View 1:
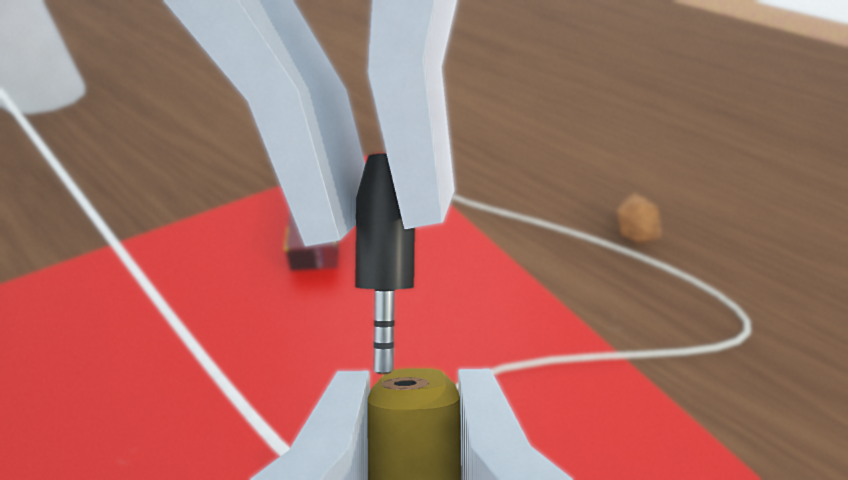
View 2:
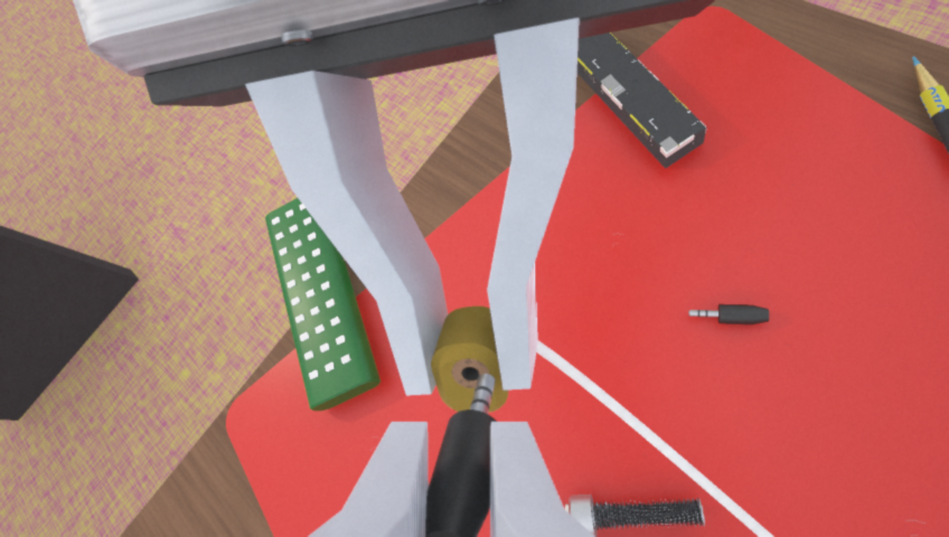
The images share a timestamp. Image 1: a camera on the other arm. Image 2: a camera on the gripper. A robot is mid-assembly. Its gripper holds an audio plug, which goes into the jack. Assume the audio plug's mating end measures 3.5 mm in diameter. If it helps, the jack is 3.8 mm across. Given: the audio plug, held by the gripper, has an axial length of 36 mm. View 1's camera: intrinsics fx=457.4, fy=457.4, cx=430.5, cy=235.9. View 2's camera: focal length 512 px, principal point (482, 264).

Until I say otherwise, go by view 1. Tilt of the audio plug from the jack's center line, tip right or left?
left
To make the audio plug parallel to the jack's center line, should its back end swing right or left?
left
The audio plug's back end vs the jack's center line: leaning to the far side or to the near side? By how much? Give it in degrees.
near side, 2 deg
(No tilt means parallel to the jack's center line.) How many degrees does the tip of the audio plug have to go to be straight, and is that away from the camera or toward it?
2°, toward the camera
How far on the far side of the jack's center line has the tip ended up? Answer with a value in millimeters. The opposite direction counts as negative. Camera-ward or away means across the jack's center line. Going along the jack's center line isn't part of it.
0.3
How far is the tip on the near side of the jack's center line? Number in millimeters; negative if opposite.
-0.3
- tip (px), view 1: (383, 372)
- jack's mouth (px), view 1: (405, 383)
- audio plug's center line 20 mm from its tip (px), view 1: (385, 250)
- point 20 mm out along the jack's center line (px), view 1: (403, 261)
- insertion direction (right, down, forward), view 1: [0.02, 1.00, -0.06]
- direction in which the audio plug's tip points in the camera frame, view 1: [-0.01, 1.00, -0.03]
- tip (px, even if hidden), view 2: (486, 378)
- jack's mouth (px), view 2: (470, 373)
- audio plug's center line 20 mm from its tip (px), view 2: (468, 457)
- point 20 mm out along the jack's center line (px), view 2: (453, 451)
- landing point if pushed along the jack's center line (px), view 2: (487, 372)
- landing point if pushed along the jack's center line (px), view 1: (383, 383)
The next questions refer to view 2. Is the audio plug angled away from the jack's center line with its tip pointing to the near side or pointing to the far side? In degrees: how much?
far side, 1 deg
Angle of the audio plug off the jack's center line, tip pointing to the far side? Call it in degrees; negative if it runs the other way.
1
